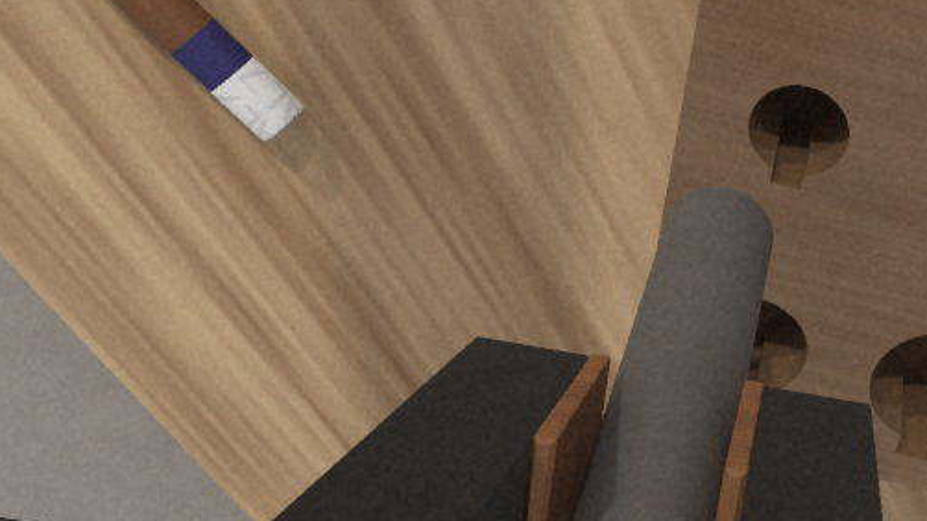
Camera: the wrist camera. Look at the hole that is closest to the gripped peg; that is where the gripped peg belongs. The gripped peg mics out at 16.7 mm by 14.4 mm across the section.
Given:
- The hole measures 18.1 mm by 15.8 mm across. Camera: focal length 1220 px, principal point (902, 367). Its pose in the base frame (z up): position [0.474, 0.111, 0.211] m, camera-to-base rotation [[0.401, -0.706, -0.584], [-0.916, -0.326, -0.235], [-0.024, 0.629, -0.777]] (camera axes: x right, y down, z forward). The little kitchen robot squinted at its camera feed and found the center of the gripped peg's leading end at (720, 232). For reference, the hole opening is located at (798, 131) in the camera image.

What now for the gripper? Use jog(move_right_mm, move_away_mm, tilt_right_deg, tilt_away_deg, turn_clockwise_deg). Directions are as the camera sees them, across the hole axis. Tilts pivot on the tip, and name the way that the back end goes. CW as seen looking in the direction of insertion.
jog(7.8, 0.4, 0, 0, 4)

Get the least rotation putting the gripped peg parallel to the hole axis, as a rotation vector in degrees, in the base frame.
[0, 0, 0]

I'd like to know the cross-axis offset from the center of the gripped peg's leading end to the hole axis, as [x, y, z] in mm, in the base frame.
[0.8, -7.8, 0.0]

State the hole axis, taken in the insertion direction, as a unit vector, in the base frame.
[0.00, 0.00, -1.00]

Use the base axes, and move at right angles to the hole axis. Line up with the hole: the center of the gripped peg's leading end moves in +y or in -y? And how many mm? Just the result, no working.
-y, 8 mm
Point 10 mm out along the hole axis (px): (792, 163)
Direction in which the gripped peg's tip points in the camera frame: [0.02, -0.63, 0.77]

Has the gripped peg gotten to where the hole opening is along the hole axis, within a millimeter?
No
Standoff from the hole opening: 33 mm
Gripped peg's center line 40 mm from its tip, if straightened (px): (668, 432)
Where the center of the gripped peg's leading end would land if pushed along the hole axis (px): (749, 117)
